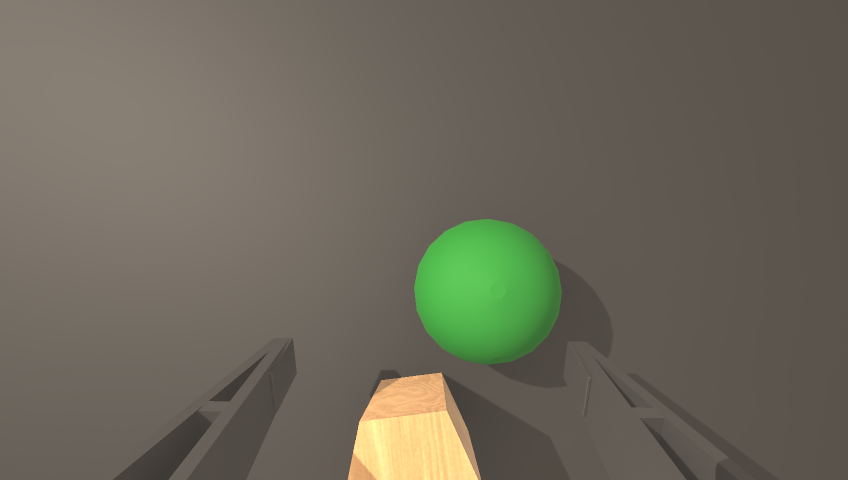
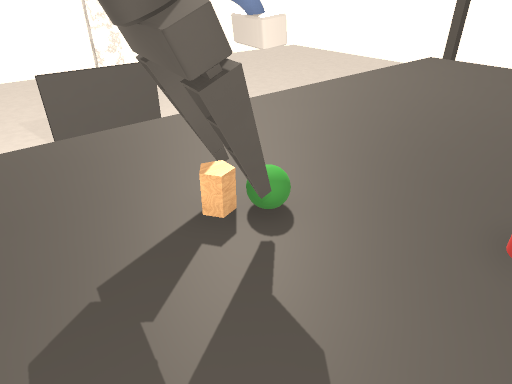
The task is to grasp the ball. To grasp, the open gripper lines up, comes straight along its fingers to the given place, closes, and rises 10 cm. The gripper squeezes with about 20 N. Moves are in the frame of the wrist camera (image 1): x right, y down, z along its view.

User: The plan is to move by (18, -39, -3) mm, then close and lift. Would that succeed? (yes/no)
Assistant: no
